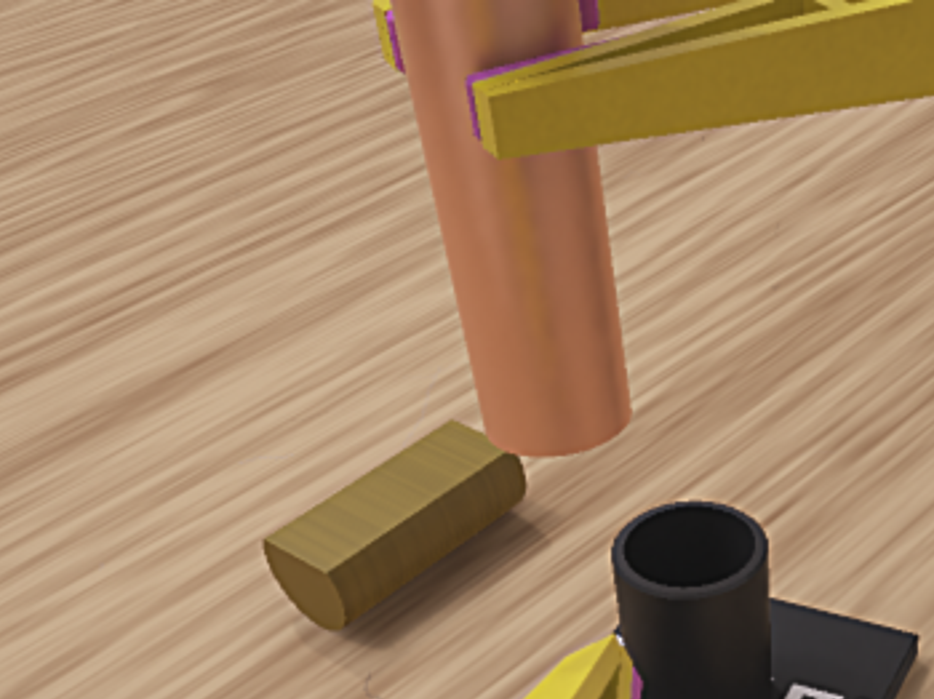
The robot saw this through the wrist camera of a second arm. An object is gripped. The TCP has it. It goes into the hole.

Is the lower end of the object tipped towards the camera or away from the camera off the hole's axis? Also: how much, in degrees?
Towards, 3°
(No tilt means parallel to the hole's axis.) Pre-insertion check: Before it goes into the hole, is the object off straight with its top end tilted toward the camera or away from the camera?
Its top end is tilted 3° away from the camera.
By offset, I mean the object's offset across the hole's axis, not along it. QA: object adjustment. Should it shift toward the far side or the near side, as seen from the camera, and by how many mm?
Far side, 3.5 mm
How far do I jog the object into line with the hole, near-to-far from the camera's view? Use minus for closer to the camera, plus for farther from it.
+3.5 mm
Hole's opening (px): (689, 545)
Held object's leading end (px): (558, 418)
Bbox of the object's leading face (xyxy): [484, 382, 632, 457]
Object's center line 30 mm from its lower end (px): (498, 75)
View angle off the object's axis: 62°
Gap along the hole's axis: 19.2 mm
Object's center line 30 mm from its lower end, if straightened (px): (505, 81)
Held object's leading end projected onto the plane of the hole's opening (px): (583, 577)
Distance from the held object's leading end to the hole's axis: 12.2 mm
